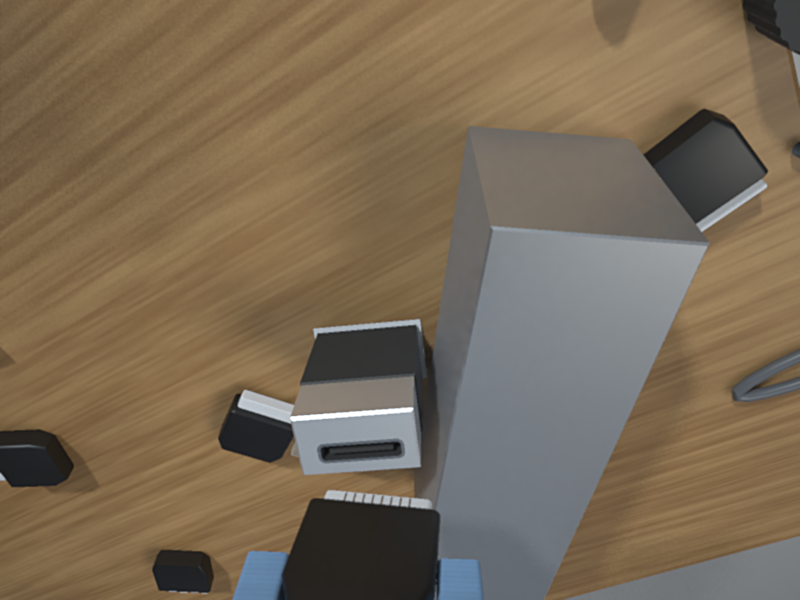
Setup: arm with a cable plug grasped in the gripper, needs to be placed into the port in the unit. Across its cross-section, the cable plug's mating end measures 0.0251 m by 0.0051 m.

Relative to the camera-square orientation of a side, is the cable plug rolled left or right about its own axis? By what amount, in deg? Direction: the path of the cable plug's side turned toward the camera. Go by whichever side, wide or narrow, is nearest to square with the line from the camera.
left, 10°
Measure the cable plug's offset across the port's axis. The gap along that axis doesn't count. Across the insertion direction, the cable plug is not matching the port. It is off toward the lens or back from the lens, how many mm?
Toward the lens, 19.1 mm.
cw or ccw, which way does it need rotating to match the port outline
ccw
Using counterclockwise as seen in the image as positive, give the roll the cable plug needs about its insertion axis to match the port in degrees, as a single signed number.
7
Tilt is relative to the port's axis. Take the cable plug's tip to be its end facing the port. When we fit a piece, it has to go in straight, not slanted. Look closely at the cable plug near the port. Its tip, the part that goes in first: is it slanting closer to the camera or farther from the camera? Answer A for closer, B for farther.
B
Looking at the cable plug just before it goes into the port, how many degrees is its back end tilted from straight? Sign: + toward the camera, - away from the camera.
+2°
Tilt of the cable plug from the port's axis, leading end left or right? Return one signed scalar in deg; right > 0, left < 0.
5
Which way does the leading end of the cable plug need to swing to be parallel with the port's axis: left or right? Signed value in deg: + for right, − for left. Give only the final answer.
-5
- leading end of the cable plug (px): [378, 502]
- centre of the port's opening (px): [361, 451]
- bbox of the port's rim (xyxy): [320, 441, 401, 460]
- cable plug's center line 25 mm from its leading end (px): [359, 588]
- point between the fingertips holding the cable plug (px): [363, 568]
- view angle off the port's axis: 38°
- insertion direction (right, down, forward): [0.03, -0.40, 0.91]
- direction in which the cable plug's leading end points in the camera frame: [0.12, -0.36, 0.92]
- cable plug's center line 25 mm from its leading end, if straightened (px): [370, 593]
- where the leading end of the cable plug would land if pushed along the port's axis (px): [388, 402]
